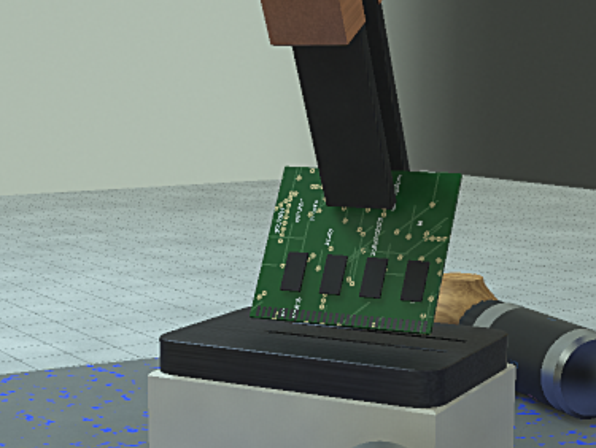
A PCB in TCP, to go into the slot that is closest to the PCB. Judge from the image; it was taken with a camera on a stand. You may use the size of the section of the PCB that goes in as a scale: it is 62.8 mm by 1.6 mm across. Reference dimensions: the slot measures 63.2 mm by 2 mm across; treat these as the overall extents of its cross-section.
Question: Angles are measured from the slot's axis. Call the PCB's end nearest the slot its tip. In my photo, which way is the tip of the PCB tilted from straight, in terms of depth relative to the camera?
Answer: Toward the camera
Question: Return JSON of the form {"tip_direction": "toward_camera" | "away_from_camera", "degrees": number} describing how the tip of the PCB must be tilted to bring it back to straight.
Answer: {"tip_direction": "away_from_camera", "degrees": 27}
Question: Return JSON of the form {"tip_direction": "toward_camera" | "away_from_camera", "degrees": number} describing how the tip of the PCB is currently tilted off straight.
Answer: {"tip_direction": "toward_camera", "degrees": 27}
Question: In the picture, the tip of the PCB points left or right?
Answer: left
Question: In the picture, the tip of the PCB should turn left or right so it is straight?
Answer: right
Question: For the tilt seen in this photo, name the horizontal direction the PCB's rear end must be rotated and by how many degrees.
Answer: Left, 11°
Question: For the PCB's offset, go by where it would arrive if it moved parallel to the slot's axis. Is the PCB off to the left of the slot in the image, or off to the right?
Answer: It's off to the left.
